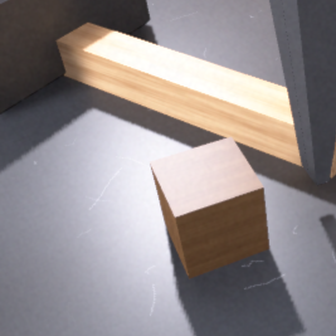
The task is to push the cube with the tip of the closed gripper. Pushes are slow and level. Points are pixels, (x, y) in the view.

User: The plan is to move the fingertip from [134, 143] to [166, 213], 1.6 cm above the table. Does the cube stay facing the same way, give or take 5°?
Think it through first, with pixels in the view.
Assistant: In the view, it goes mostly down.
The center of mass is at [210, 206].
The push's line passes left of the center of mass.
Pushing down, left of the center of mass, turns it counterclockwise.
Answer: No
